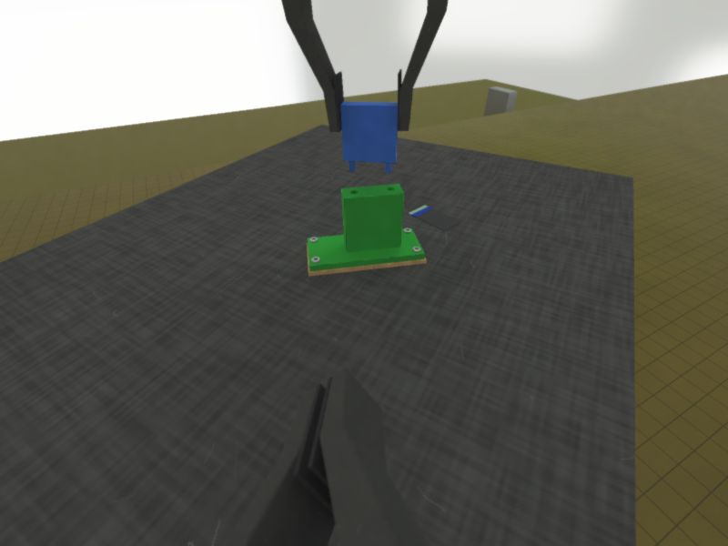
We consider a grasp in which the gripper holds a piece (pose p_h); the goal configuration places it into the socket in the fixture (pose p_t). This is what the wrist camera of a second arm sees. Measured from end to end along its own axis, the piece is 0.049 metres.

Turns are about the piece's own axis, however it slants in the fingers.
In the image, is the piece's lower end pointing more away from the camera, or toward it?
away

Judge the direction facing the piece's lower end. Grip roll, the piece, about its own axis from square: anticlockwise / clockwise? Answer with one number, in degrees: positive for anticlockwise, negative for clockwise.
0
